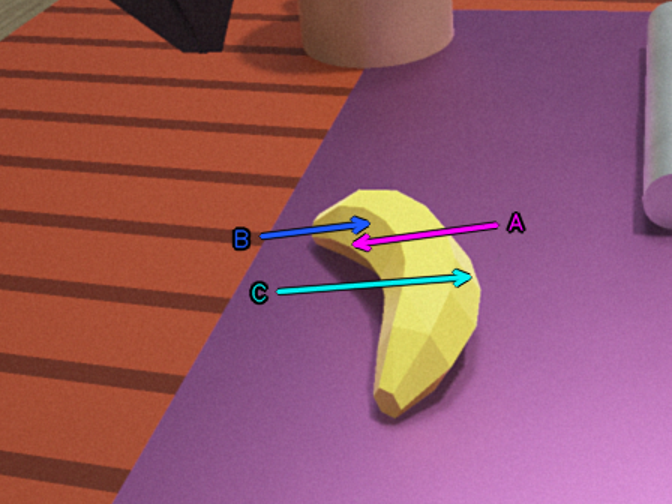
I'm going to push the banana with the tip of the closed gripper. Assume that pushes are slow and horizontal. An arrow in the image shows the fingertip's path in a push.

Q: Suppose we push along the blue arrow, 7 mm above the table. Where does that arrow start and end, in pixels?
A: From [262, 236] to [366, 223]

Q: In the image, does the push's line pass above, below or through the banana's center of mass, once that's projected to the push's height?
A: Above it

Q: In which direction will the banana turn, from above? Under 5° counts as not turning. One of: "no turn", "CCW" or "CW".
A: CW
